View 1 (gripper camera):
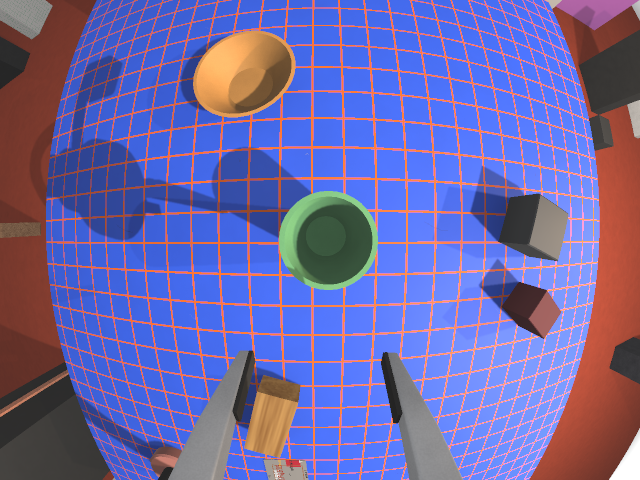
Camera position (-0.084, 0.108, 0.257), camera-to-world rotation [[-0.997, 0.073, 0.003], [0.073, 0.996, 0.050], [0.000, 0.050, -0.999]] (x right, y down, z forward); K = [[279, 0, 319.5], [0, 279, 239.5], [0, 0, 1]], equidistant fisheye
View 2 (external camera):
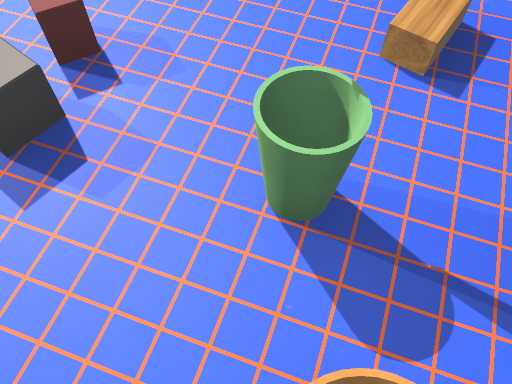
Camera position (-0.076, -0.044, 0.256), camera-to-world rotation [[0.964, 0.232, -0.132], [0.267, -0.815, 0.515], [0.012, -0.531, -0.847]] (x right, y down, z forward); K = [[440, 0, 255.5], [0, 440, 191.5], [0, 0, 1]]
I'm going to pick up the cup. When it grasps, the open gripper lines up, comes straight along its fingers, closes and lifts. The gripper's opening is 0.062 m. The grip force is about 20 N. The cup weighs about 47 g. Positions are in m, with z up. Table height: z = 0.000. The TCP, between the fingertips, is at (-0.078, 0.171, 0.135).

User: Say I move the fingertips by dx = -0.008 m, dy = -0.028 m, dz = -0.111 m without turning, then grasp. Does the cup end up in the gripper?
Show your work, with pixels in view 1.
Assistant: Open fingertips: (289, 265) and (362, 266)
Their height above the table: 0.024 m
Way in: clear.
The fingers overlap it by 0.013 m from their tips.
They only catch its edge, so the first finger pushes it aside.
Answer: No

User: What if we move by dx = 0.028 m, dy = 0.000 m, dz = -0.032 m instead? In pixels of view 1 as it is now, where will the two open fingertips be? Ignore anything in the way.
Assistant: (222, 332) and (323, 337)

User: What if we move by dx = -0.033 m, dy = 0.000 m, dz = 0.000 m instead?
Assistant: (322, 353) and (443, 347)

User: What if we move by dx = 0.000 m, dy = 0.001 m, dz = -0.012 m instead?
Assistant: (259, 348) and (377, 349)

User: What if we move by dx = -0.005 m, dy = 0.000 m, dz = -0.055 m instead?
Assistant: (280, 319) and (372, 320)
